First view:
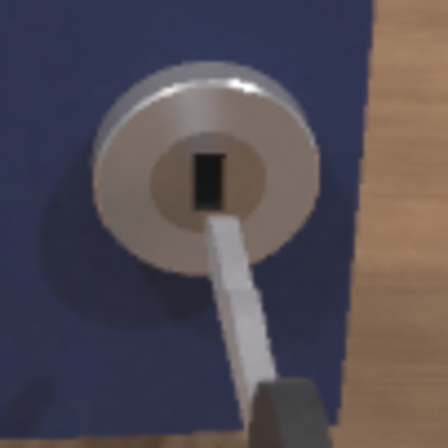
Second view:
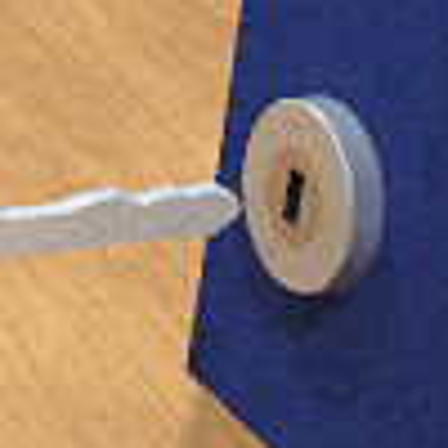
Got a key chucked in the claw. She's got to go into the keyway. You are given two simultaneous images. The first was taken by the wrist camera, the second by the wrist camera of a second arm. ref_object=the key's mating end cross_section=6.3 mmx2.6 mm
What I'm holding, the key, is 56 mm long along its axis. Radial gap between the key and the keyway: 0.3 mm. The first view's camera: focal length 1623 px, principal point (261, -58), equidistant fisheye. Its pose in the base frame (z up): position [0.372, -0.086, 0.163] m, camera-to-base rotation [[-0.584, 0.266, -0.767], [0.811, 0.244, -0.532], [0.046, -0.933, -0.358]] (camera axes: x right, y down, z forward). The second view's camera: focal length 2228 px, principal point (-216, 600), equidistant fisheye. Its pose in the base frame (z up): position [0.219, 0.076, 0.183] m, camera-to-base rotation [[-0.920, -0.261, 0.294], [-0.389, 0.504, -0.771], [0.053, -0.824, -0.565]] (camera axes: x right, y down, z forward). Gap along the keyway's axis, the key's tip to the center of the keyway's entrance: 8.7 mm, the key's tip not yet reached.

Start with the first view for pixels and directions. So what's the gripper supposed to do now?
It's lined up and straight, so guide it straight in.
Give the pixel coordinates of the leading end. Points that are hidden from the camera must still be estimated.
(219, 225)
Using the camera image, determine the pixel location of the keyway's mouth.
(208, 183)
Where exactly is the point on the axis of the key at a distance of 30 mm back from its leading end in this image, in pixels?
(263, 406)
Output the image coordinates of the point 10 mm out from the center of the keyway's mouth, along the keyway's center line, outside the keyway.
(220, 232)
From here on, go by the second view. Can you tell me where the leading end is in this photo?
(234, 203)
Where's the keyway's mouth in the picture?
(293, 196)
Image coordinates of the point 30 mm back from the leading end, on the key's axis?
(10, 226)
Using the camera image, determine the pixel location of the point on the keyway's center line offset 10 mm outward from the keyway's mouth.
(224, 203)
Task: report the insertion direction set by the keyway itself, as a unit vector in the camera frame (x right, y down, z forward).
[0.93, -0.16, 0.33]
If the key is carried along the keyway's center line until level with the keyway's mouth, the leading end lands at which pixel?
(294, 197)
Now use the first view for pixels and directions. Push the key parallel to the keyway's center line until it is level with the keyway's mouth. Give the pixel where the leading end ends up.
(209, 183)
